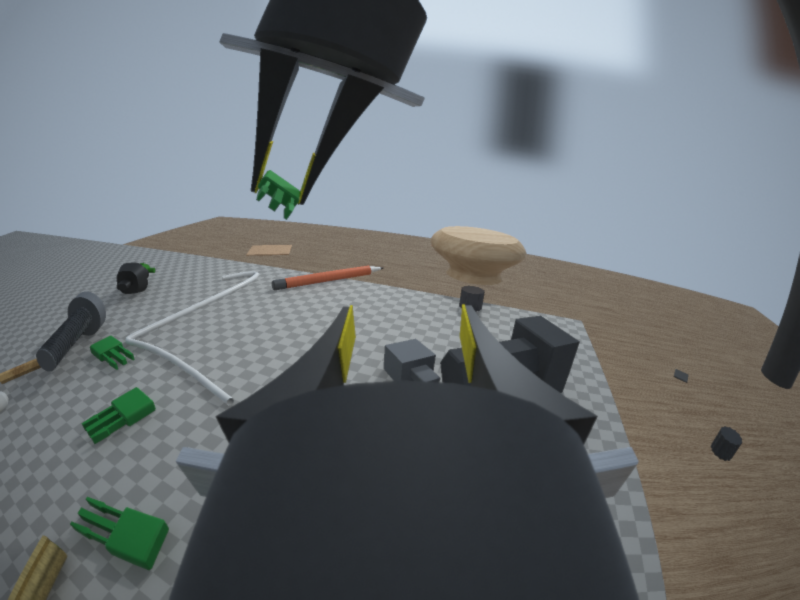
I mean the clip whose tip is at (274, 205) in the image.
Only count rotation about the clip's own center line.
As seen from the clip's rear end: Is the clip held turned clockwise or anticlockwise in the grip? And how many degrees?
20° anticlockwise
